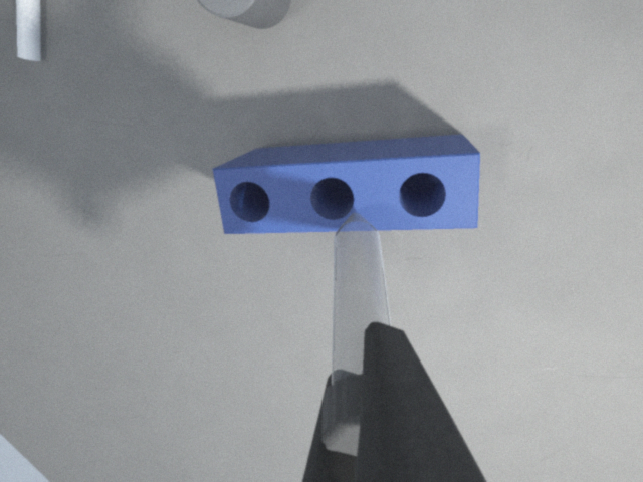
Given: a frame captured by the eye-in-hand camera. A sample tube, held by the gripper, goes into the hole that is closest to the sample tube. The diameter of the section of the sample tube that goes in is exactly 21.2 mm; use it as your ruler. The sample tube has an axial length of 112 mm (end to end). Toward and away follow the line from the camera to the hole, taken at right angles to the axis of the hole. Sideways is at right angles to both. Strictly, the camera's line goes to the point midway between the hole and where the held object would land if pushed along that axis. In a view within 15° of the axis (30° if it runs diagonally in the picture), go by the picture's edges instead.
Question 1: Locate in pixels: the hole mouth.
(332, 198)

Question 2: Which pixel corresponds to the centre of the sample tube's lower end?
(355, 216)

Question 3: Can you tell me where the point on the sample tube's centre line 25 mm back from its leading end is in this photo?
(357, 248)

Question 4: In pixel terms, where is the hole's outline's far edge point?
(323, 217)

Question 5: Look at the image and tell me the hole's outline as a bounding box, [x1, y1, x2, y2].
[310, 177, 353, 219]

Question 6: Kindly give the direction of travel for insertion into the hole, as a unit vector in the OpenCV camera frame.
[0.19, -0.35, 0.92]

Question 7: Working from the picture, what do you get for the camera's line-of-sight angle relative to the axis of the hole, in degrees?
18

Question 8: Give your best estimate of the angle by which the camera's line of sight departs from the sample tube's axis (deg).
35

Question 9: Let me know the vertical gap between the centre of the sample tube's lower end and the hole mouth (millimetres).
4.5

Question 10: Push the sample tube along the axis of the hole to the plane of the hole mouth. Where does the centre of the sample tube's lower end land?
(356, 213)

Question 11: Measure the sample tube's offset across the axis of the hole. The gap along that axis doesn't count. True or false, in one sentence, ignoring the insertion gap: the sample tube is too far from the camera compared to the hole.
True, it is too far from the camera.

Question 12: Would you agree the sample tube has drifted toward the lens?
No

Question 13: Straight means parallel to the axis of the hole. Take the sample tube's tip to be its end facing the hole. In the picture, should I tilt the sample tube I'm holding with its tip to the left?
No

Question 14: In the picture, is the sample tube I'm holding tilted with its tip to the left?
Yes

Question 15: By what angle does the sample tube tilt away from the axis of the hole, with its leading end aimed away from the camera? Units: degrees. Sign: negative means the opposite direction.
-12

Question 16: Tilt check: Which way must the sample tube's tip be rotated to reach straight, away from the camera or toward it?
The tip must be rotated 12° away from the camera.
